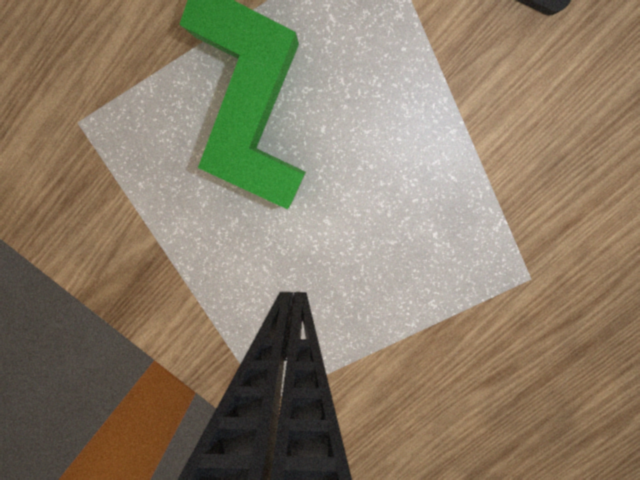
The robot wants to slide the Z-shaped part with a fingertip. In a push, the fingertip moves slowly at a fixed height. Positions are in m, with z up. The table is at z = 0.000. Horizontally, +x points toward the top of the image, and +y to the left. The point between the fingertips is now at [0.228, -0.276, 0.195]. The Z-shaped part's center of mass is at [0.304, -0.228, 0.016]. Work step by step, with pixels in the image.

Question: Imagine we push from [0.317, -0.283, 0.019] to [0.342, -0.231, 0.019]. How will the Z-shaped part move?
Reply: Center of mass: [249, 105]
Path: [322, 85] to [250, 49]
Looking along the push, its line passes 0.036 m right of the center of mass.
Pushing on the right turns it counterclockwise.
Answer: It slides, and turns counterclockwise by about 25° (seen from above).
